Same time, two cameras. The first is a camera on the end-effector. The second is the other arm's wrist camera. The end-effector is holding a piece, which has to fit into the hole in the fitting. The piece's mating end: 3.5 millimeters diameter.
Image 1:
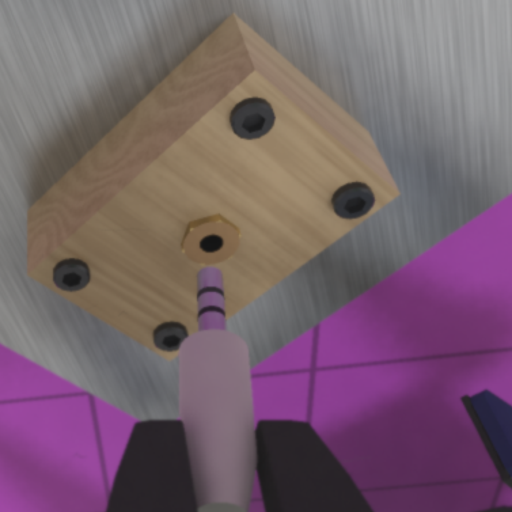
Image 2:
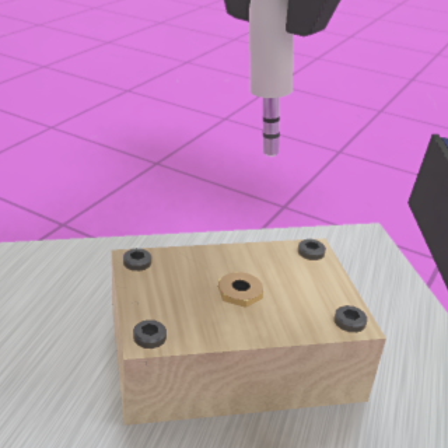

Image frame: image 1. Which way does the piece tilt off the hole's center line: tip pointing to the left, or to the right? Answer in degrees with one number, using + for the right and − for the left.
7
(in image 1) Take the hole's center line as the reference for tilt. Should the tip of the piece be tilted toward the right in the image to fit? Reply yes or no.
no
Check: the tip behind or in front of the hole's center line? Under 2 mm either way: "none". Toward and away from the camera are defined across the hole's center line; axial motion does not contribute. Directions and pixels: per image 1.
In front
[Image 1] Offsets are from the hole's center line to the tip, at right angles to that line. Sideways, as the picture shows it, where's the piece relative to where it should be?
Too far left
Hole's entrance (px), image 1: [211, 243]
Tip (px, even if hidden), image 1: [209, 273]
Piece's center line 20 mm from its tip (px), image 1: [215, 390]
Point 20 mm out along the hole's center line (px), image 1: [232, 329]
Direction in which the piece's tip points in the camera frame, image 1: [0.11, -0.70, 0.70]
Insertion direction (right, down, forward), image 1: [0.00, -0.67, 0.74]
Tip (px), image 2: [271, 154]
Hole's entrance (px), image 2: [240, 285]
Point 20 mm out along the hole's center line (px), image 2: [250, 205]
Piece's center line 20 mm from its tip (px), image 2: [271, 61]
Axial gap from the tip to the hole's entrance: 24 mm
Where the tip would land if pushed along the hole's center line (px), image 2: [259, 245]
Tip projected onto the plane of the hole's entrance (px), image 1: [186, 170]
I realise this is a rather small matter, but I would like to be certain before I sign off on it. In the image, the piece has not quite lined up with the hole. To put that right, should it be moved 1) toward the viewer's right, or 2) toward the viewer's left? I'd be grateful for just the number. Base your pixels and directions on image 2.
2
